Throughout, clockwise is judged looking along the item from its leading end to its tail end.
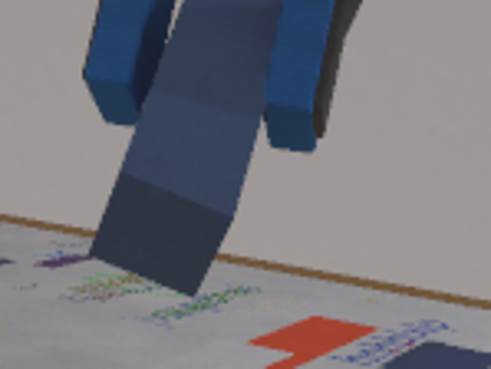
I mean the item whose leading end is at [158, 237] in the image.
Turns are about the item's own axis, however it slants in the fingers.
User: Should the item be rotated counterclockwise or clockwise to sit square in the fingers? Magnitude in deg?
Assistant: 20° counterclockwise
